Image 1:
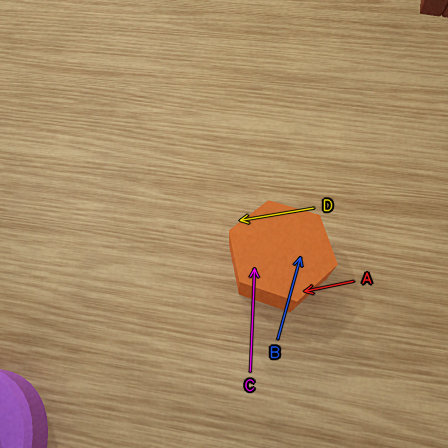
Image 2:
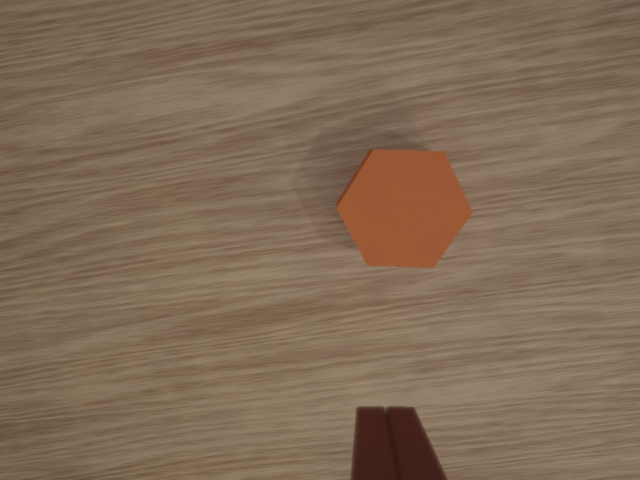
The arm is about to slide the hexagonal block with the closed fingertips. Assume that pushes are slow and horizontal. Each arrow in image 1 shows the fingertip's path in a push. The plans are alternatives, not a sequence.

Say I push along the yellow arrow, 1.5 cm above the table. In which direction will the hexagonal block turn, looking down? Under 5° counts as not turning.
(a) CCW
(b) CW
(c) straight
a

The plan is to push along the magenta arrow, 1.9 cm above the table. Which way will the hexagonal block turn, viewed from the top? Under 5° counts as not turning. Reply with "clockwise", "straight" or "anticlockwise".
clockwise

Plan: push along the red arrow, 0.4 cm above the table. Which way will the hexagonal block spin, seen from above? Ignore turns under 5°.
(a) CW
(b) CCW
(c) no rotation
a
